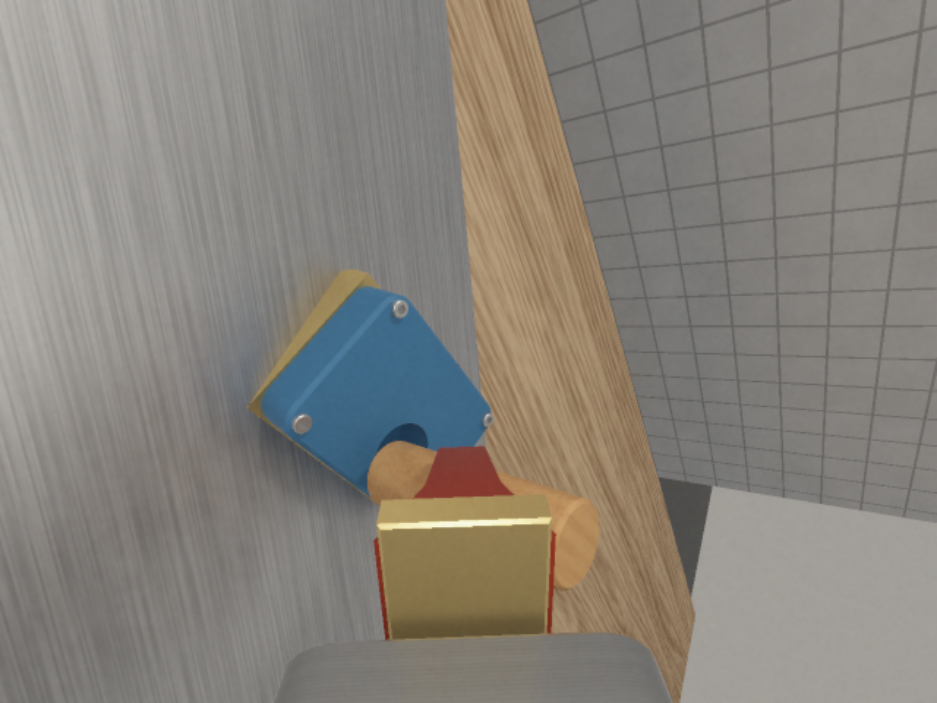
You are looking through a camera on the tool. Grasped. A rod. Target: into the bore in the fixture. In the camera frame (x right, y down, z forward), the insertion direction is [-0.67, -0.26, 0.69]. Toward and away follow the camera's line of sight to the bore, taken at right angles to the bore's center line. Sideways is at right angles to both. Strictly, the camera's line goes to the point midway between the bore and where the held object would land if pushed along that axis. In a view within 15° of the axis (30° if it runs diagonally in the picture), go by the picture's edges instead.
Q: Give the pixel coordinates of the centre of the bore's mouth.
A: [402, 454]
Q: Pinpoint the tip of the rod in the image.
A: [392, 473]
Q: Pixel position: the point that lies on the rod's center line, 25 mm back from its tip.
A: [443, 492]
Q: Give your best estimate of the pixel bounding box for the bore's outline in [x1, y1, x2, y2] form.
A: [374, 423, 427, 485]
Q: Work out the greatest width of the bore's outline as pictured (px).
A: 67
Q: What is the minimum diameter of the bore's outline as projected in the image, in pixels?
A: 46
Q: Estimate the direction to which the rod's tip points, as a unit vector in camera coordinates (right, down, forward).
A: [-0.73, -0.09, 0.68]
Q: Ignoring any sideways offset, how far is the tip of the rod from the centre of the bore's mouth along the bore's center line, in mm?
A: 7.9 mm
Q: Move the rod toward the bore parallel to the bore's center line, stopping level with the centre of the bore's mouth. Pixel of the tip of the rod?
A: [379, 464]
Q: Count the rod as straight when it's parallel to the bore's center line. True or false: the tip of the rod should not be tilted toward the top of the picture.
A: False
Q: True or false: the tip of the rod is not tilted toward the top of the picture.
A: True
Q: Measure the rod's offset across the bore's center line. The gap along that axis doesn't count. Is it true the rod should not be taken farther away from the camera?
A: No
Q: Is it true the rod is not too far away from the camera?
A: Yes
